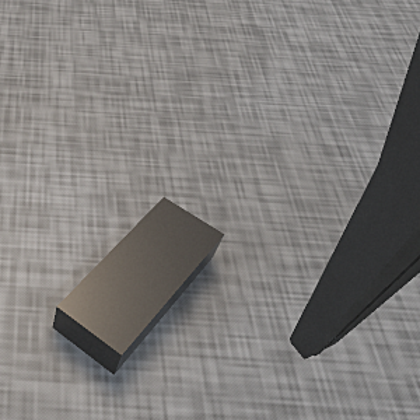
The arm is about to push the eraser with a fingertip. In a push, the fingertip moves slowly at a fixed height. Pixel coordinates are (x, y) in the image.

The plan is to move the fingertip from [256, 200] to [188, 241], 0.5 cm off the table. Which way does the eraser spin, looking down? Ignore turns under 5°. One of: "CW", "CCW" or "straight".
straight
